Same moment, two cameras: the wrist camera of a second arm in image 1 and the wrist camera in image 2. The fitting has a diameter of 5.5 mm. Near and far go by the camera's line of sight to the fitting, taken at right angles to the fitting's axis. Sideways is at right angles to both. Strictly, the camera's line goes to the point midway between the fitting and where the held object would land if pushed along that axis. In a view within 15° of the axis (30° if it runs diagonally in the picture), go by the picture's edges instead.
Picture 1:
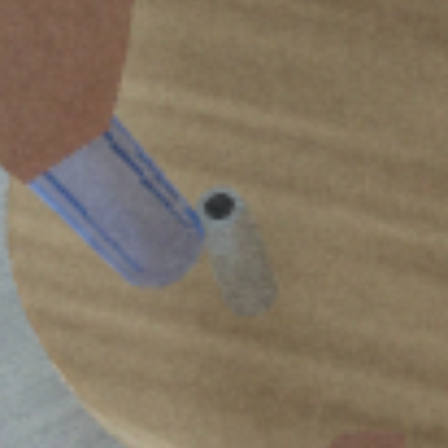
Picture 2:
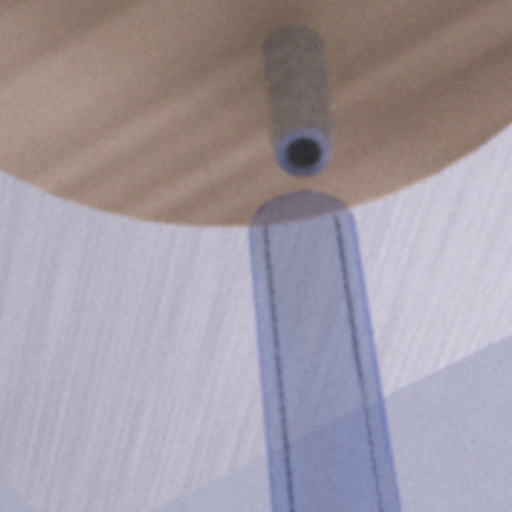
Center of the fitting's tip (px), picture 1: [219, 206]
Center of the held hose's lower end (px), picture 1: [158, 243]
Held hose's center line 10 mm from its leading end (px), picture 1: [119, 201]
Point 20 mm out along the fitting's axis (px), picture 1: [173, 81]
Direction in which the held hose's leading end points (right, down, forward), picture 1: [0.11, 0.43, 0.90]
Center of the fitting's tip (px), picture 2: [303, 153]
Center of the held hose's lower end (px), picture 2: [301, 228]
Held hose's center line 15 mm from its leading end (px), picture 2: [319, 375]
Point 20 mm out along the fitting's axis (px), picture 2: [320, 313]
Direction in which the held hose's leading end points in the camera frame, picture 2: [-0.05, -0.71, 0.71]
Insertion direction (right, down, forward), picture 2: [-0.01, -0.58, 0.82]
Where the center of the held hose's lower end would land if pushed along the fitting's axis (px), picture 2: [301, 222]
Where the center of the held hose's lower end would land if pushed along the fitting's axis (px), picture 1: [160, 248]

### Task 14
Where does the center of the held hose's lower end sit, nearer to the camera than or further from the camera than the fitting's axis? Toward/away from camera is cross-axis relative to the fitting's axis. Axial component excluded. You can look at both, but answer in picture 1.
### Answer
Nearer

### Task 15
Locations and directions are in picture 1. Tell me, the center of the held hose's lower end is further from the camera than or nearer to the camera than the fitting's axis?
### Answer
Nearer

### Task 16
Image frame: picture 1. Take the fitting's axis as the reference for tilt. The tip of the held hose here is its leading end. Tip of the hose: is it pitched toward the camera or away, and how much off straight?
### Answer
Away, 5°

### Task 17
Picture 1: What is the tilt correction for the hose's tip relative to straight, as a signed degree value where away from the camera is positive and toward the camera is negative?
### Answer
-5°

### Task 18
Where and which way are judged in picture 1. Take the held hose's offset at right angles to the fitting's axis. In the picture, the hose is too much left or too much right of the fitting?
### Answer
Too much left

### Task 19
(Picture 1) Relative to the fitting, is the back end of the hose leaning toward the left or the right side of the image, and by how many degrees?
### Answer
Toward the left side, 9 degrees

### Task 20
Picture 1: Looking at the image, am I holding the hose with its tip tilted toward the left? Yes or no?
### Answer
No
